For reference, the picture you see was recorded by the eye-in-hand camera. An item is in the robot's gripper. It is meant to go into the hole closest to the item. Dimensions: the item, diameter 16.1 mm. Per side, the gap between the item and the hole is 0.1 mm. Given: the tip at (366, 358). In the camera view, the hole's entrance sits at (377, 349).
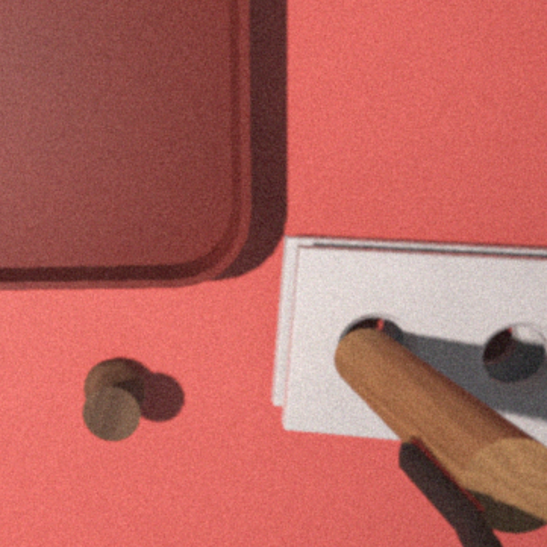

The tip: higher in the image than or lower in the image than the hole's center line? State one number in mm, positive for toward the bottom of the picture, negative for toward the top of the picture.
1.6
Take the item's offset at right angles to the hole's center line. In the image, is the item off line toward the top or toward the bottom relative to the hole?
Toward the bottom
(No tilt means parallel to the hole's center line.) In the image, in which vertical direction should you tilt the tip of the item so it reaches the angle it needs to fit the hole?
Up
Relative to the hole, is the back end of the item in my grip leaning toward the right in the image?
Yes
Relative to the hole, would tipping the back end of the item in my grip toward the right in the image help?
No
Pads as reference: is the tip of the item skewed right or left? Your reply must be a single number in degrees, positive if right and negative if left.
7
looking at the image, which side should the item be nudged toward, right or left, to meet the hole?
right
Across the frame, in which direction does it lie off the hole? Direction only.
left
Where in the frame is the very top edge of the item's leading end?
(368, 328)
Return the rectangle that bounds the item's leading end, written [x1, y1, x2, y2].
[334, 328, 399, 388]
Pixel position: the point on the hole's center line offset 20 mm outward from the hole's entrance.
(407, 379)
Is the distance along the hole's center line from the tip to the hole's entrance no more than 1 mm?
No
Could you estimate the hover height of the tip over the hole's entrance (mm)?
3.3 mm
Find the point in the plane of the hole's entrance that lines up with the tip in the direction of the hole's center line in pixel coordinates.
(362, 354)
